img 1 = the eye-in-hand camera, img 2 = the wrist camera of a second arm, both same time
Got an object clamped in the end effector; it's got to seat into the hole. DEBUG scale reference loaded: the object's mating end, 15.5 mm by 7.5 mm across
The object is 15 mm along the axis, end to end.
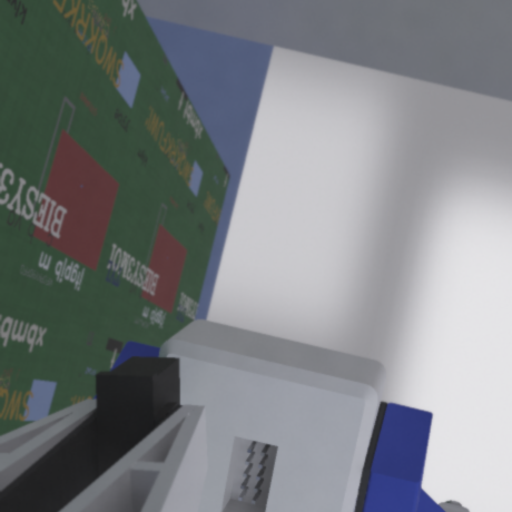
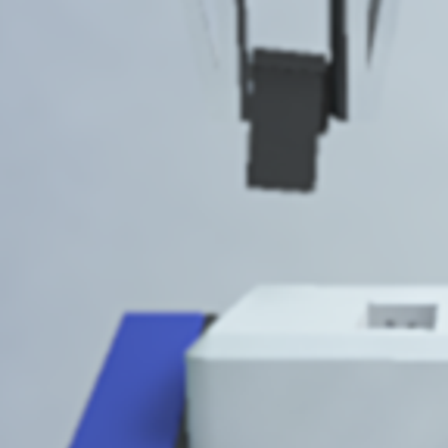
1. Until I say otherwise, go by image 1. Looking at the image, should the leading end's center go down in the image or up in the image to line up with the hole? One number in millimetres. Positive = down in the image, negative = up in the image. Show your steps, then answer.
Leading end at (157, 402), hole at (249, 480)
Gap along the axis ≈ 11.7 mm
Pushed straight in, it lands at (183, 379)
Its miss has a component of 101.1 px up in the image
Scale that way ≈ 5.17 px/mm
Offset = 101.1 / 5.17 = 19.6 mm
Answer: 19.6
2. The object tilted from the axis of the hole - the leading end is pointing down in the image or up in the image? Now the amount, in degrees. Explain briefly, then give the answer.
Leading end at (157, 402)
10 mm back along its center line: (136, 421)
If it were straight, that would be at (131, 426)
The difference has a component of 4.7 px up in the image
At about 6.22 px/mm, that's 4.7 / 6.22 = 0.8 mm
Its back end leans asin(0.8 / 10) = 5° that way, so its leading end points down in the image
Answer: Down, 5°
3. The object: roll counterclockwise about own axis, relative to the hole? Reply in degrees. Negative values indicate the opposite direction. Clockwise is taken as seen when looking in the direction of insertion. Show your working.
Across its leading end, its midline runs from (156, 356) to (158, 448)
Matched to the hole, that would run from (165, 357) to (149, 447)
So it's rolled about 11° counterclockwise
Answer: 11
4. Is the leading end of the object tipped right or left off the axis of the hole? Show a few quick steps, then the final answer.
Leading end at (157, 402)
10 mm back along its center line: (136, 421)
If it were straight, that would be at (131, 426)
The difference has a component of 5.7 px right
At about 6.54 px/mm, that's 5.7 / 6.54 = 0.9 mm
Its back end leans asin(0.9 / 10) = 5° that way, so its leading end points left
Answer: Left
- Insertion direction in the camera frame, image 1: [0.04, -0.25, 0.97]
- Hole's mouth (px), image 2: (398, 315)
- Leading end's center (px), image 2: (278, 190)
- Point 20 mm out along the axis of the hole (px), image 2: (397, 120)
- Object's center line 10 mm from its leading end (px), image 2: (283, 102)
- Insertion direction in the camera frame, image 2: [-0.01, 0.97, 0.23]
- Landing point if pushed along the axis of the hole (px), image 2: (281, 290)
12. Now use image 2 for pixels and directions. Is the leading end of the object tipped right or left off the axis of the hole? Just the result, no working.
Left
